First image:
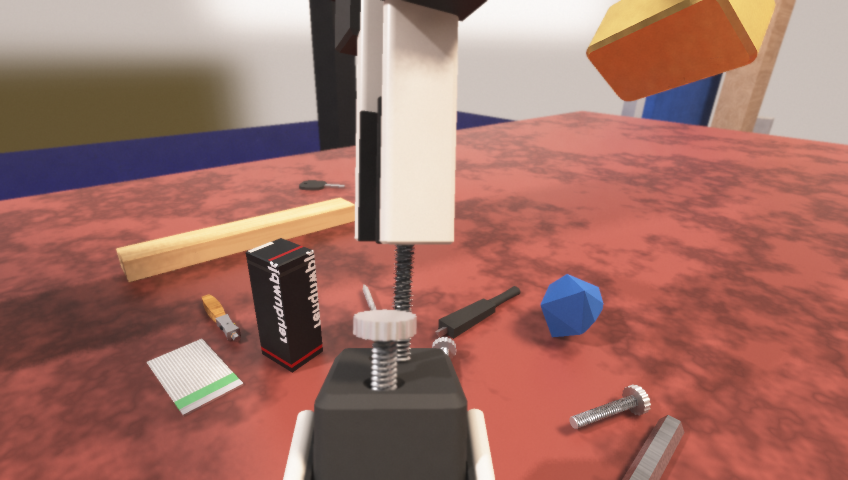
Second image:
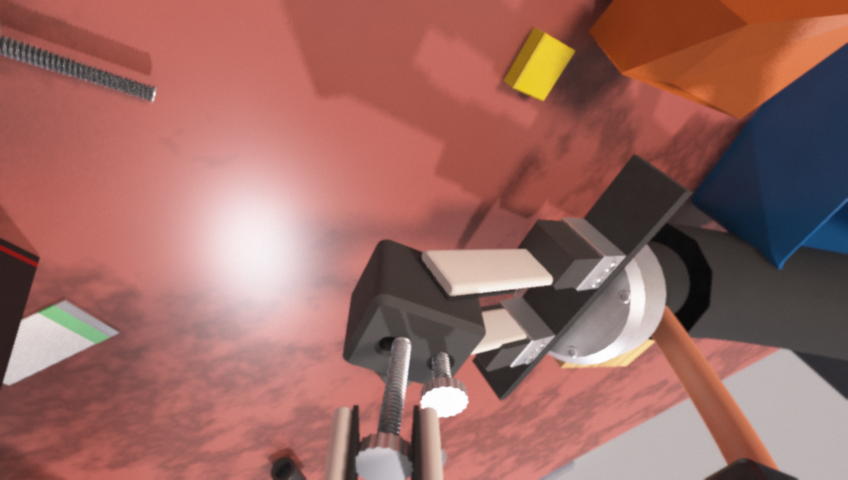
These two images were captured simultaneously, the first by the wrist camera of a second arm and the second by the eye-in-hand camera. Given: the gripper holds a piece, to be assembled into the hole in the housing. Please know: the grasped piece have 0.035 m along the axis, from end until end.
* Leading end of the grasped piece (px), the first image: x=399, y=359
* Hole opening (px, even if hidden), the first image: x=386, y=357
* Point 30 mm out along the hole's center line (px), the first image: x=388, y=226
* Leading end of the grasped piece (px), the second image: x=401, y=343
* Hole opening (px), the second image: x=388, y=347
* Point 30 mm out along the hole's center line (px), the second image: x=385, y=454
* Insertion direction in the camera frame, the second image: [-0.04, -0.55, 0.83]
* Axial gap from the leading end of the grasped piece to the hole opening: 0.4 mm
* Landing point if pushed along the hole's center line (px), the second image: x=401, y=342
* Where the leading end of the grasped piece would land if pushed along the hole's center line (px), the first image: x=399, y=361

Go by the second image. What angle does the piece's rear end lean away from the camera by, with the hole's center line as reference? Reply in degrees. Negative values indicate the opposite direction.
-5

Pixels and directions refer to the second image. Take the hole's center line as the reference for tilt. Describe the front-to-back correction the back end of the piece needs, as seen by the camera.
Leaning away from the camera

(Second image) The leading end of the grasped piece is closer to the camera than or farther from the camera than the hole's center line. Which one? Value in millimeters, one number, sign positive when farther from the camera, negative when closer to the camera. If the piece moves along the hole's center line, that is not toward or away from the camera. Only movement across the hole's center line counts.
-1.8

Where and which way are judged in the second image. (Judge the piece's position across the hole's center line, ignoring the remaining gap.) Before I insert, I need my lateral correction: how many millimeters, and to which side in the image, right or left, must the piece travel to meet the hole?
3.5 mm, left

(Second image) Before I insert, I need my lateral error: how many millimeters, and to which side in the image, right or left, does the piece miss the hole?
3.5 mm, right

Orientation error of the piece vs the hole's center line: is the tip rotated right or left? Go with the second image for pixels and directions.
Right

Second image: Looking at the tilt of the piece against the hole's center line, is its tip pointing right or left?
Right
